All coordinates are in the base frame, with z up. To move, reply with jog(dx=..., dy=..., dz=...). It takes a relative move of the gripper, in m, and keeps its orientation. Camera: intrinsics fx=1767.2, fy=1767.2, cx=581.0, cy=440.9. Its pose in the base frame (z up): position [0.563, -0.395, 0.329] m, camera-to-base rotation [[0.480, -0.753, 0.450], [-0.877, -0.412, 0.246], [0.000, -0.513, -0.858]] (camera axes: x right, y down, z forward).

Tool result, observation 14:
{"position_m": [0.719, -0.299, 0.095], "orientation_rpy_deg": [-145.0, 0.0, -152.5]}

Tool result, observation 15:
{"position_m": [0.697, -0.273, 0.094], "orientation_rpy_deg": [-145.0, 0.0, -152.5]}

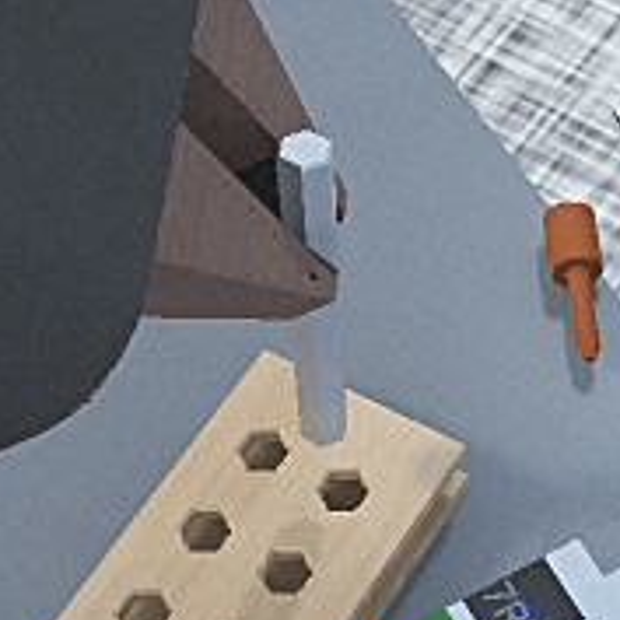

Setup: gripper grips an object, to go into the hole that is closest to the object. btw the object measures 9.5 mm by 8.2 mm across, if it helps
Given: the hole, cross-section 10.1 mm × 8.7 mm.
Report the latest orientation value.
[-145.0, 0.0, -152.5]
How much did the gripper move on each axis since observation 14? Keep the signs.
[-0.022, 0.026, -0.001]
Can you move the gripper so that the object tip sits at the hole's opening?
jog(dx=-0.002, dy=-0.004, dz=-0.016)
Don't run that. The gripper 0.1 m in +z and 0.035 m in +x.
jog(dx=0.035, dy=0.000, dz=0.100)
